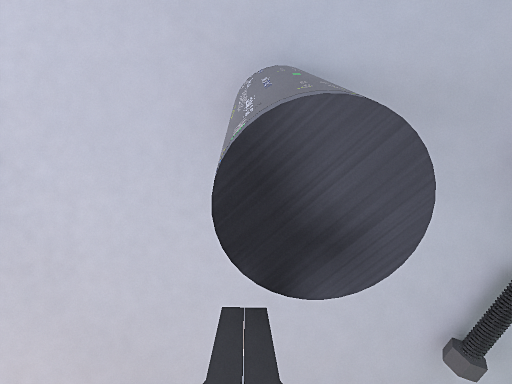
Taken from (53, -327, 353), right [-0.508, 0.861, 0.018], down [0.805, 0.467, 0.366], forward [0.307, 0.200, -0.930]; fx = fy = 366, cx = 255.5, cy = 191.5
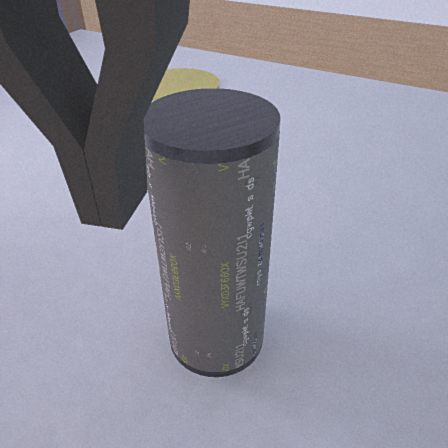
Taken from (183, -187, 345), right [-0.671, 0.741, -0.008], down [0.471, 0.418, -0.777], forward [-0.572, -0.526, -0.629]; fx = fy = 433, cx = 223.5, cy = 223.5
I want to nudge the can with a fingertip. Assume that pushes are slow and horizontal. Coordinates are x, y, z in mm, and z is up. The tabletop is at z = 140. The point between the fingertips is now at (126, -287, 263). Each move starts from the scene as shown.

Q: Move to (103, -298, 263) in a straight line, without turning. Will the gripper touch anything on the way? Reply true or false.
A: true

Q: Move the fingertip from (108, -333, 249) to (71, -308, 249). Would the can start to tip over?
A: Yes
